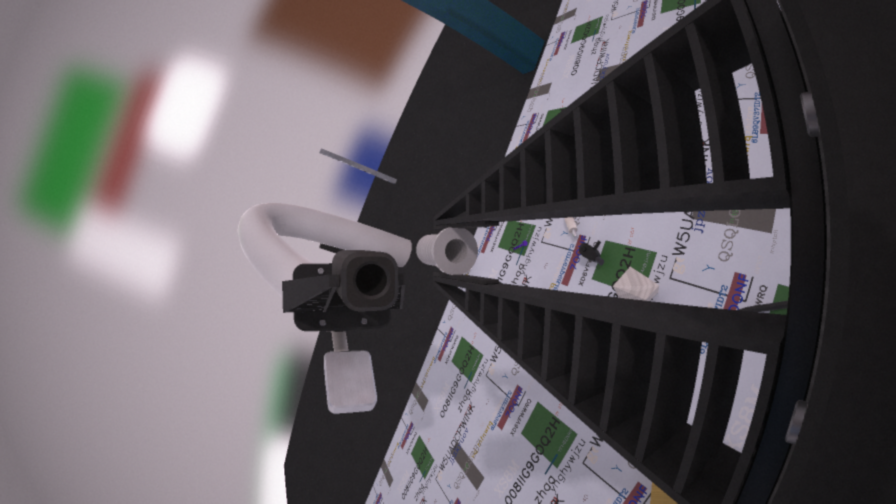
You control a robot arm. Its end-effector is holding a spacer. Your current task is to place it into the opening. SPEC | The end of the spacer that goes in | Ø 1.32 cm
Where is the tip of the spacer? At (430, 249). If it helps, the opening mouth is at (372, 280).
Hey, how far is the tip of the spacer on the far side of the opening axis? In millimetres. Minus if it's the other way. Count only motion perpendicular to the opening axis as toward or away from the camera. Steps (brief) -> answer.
Leading end at (430, 249), opening at (372, 280)
Gap along the axis ≈ 5.8 mm
Pushed straight in, it lands at (426, 249)
Its miss has a component of 46.9 px away from the camera
Scale that way ≈ 2.16 px/mm
Offset = 46.9 / 2.16 = 21.7 mm
=> 21.7

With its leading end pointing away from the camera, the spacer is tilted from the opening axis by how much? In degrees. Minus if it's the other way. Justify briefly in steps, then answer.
If it were straight, the spacer would be seen about 20° from end-on
It's seen about 20° from end-on
Its rear end leans 20 - 20 = 0°
=> 0

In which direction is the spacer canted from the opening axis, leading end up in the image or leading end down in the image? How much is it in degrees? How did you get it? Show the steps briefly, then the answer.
Leading end at (430, 249)
20 mm back along its center line: (448, 250)
If it were straight, that would be at (448, 250)
The difference has a component of 0.2 px down in the image
At about 2.58 px/mm, that's 0.2 / 2.58 = 0.1 mm
Its rear end leans asin(0.1 / 20) = 0° that way
=> 0°
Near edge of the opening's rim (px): (356, 277)
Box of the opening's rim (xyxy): [356, 264, 387, 296]
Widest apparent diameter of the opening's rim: 32 px
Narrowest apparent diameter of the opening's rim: 31 px
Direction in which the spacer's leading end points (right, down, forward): [-0.38, -0.02, 0.92]
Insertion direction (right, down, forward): [-0.39, -0.02, 0.92]
